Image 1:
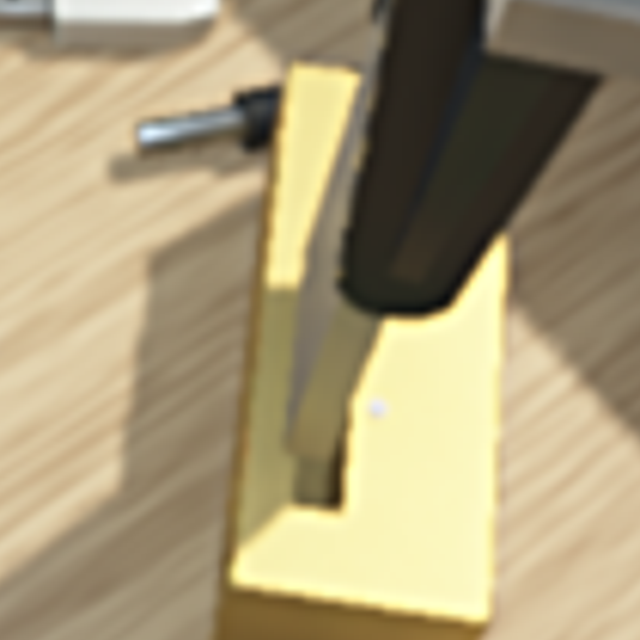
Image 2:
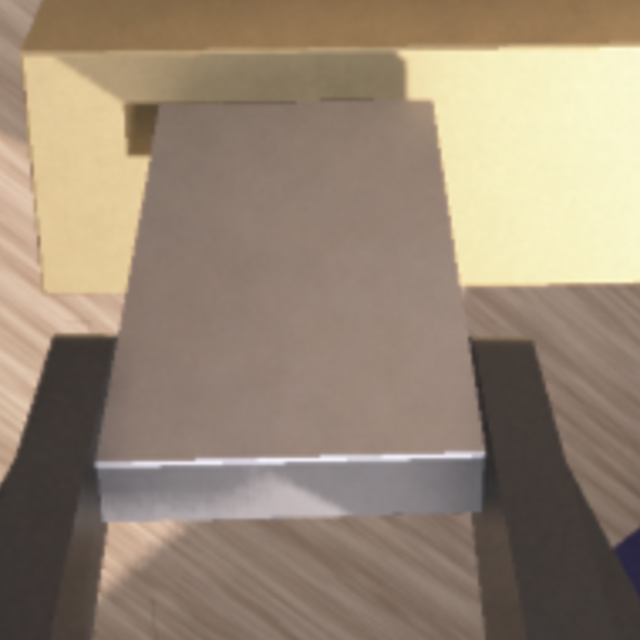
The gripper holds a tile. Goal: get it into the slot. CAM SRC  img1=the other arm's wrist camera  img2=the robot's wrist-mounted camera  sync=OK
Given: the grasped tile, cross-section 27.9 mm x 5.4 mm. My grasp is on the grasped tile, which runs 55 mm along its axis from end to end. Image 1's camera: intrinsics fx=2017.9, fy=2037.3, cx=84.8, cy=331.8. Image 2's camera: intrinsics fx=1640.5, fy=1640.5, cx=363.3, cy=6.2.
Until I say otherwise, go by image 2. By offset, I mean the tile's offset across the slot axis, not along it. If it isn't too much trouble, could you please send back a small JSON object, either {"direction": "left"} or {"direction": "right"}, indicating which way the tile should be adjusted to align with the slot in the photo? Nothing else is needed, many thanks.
{"direction": "left"}
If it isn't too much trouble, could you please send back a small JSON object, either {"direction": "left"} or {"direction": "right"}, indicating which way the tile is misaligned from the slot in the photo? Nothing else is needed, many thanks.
{"direction": "right"}
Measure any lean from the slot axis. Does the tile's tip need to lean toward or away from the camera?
It needs to lean away from the camera.
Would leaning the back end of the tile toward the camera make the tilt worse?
No
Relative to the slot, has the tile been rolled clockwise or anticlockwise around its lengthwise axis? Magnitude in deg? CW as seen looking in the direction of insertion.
0°
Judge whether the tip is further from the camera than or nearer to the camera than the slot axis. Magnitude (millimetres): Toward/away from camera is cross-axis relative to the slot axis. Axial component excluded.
2.7 mm nearer
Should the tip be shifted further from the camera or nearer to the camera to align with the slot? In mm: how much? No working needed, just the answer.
2.7 mm further
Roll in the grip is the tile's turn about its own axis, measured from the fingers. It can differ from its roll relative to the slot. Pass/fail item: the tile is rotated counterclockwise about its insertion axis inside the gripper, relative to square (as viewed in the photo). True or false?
True
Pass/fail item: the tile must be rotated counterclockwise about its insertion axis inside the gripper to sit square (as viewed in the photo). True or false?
False
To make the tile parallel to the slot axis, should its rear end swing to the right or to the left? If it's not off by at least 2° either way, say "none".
none
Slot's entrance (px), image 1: (327, 402)
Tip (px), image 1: (315, 352)
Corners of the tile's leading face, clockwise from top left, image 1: (302, 248), (347, 256), (329, 462), (282, 454)
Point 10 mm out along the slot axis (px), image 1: (340, 359)
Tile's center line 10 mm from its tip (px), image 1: (332, 307)
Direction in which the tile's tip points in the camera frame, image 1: [-0.09, 0.51, 0.86]
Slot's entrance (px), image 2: (260, 127)
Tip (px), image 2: (297, 124)
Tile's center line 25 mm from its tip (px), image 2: (295, 258)
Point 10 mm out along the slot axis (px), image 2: (257, 171)
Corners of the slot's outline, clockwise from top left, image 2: (123, 103), (396, 98), (396, 151), (126, 156)
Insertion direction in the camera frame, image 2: [-0.02, -0.37, 0.93]
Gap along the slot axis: 4.2 mm
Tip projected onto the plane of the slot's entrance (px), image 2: (297, 106)
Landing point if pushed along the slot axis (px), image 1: (310, 370)
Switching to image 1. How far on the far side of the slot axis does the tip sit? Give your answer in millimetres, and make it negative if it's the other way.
3.5
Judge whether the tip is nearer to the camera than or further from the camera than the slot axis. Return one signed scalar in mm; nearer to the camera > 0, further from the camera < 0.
-3.5
